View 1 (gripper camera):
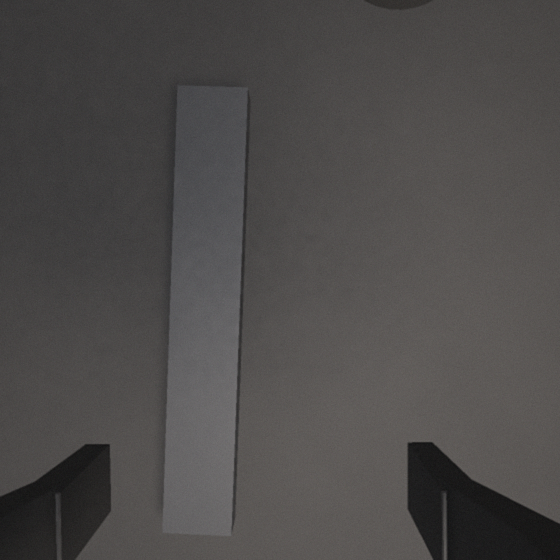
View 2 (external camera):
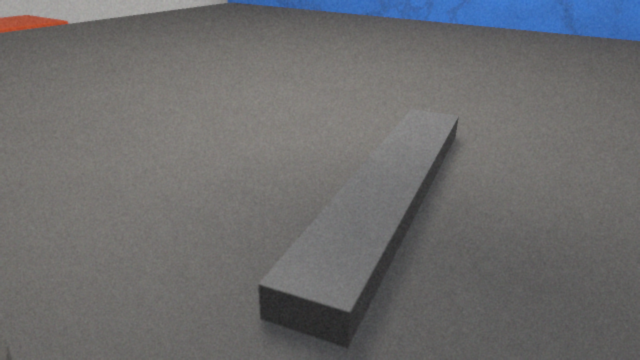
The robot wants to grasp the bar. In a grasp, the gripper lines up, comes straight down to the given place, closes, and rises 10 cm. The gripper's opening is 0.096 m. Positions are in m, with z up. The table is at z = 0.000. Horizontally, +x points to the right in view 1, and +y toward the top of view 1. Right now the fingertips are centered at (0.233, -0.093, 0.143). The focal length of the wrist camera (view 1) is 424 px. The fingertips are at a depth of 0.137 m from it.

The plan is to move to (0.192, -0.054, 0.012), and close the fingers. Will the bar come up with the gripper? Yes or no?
Yes
